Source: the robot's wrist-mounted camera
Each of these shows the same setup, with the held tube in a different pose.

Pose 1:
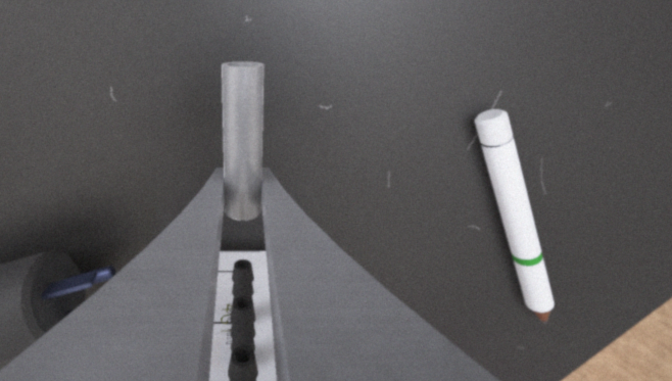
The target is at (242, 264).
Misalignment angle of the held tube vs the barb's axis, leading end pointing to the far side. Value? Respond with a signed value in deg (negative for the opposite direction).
0.0

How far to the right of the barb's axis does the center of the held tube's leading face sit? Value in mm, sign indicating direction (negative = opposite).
0.0

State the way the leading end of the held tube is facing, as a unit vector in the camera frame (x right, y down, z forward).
[0.00, 0.93, 0.37]

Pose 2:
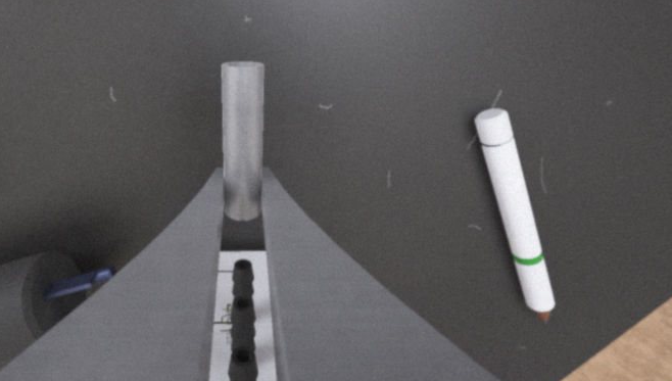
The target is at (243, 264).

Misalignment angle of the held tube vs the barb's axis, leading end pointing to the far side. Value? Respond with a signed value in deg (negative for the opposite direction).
0.0

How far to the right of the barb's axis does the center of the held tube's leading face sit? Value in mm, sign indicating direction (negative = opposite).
0.0

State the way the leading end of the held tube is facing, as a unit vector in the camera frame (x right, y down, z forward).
[0.00, 0.93, 0.37]

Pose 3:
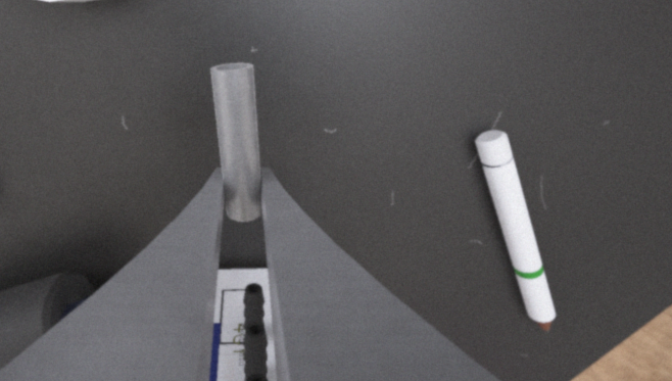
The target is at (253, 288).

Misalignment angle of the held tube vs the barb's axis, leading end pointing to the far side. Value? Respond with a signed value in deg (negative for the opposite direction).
+1.7

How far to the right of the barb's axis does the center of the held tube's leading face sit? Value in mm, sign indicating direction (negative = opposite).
-2.1

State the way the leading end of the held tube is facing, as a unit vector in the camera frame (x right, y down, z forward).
[0.07, 0.91, 0.41]

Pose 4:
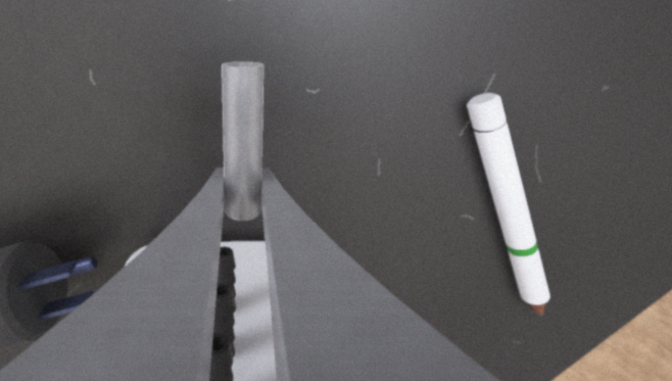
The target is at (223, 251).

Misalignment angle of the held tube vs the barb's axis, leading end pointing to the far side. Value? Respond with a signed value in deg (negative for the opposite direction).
0.0

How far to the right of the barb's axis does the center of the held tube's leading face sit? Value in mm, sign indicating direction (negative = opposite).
+5.1

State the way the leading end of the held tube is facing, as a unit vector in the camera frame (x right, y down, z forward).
[0.00, 0.93, 0.37]

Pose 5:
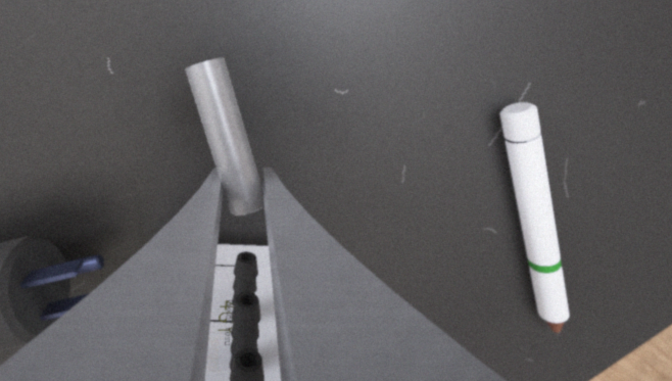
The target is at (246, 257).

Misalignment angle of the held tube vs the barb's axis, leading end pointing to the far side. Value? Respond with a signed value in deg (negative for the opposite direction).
-8.9

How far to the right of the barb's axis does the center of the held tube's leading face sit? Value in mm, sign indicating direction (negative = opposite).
-0.3

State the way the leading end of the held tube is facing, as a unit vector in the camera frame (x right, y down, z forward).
[0.28, 0.94, 0.20]

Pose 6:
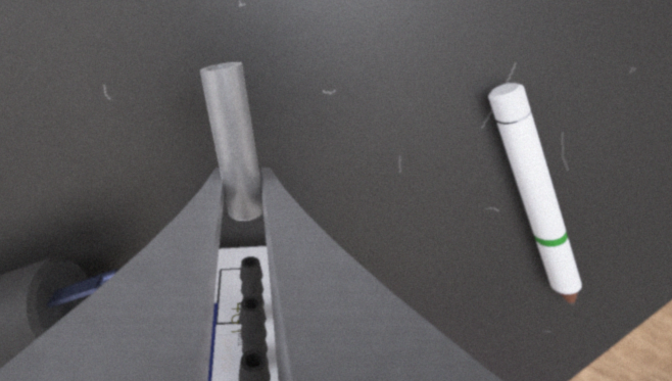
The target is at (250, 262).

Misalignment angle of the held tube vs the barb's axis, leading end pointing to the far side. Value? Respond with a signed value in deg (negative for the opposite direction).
-0.5

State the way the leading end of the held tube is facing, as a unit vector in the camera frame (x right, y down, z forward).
[0.16, 0.91, 0.38]
